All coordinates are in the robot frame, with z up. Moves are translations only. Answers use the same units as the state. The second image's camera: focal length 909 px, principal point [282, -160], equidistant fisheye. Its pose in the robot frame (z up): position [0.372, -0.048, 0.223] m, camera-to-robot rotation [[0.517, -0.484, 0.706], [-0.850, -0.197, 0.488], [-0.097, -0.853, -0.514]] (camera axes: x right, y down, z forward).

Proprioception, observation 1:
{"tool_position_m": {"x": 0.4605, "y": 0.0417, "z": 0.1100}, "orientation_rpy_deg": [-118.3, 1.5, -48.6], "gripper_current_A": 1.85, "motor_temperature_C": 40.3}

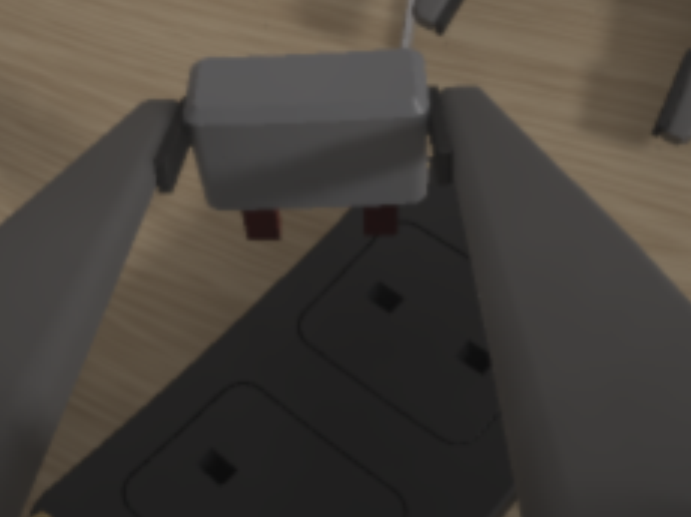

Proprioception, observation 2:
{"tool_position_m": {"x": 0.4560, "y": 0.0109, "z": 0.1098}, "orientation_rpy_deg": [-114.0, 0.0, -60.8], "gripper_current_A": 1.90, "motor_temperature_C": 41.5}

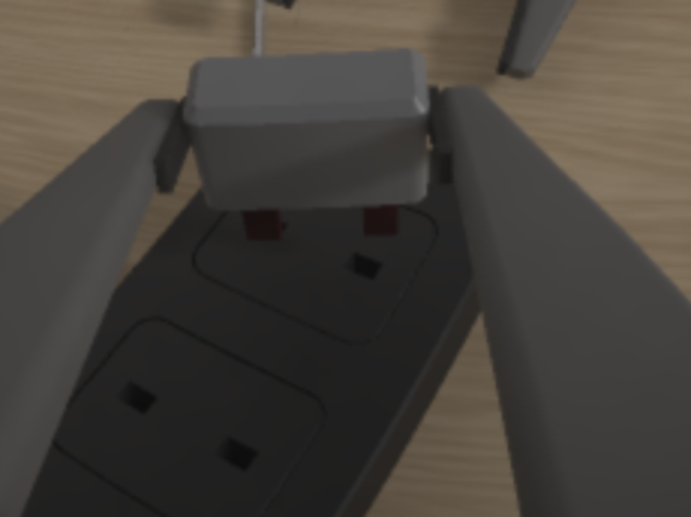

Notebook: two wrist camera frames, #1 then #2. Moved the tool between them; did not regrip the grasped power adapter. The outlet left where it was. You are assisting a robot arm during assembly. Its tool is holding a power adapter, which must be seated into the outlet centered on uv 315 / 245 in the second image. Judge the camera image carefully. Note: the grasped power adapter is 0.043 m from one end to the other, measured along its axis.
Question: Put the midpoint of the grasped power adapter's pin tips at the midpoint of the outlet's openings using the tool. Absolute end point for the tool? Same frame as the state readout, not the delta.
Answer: {"x": 0.4589, "y": 0.0152, "z": 0.0977}

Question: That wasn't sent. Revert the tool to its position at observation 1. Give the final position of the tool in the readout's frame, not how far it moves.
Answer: {"x": 0.4605, "y": 0.0417, "z": 0.1100}
